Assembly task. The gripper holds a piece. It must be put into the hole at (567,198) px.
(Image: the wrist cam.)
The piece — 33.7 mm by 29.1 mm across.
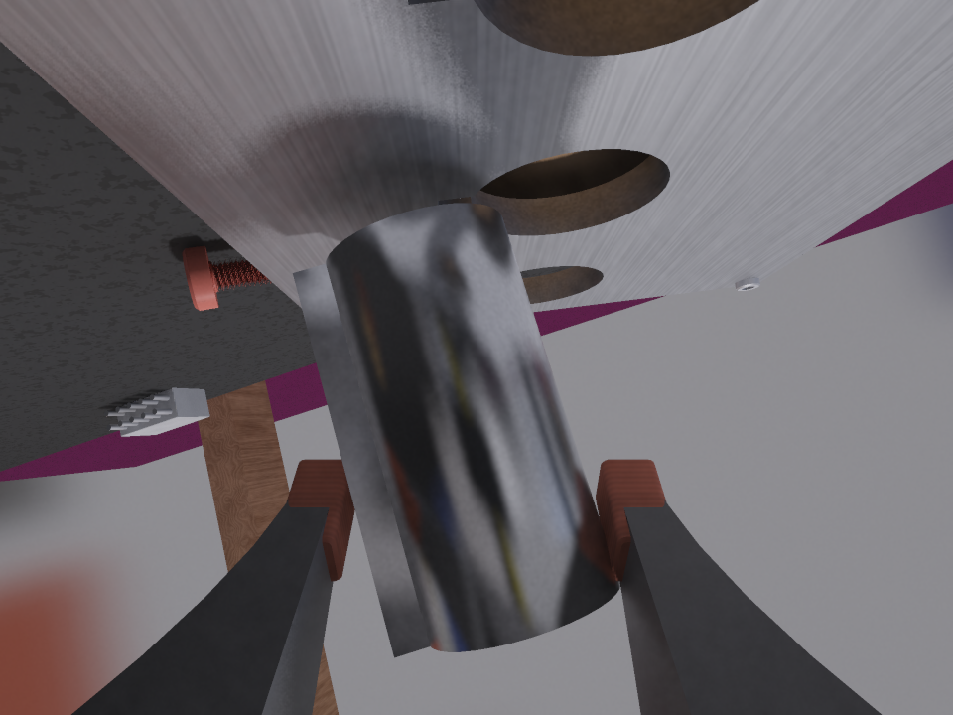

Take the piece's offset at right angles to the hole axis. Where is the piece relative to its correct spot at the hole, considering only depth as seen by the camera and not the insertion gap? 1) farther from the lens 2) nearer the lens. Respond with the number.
2
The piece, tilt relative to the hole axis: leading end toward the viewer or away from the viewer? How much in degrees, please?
1° toward
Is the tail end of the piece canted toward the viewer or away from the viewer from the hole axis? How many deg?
1° away
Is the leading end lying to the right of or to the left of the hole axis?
left
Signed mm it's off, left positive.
25 mm
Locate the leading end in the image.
[415, 246]
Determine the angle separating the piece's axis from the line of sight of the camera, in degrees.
70
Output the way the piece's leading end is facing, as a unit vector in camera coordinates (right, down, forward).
[-0.29, -0.95, 0.15]
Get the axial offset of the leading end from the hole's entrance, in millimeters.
5
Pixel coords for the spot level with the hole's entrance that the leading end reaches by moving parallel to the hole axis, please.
[412, 216]
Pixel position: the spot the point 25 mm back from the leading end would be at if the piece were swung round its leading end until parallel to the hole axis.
[434, 401]
